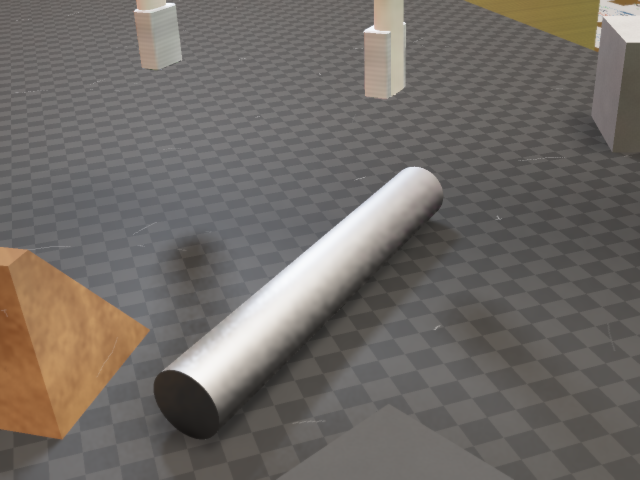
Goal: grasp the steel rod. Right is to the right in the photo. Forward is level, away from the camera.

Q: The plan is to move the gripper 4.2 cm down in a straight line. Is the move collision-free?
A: No
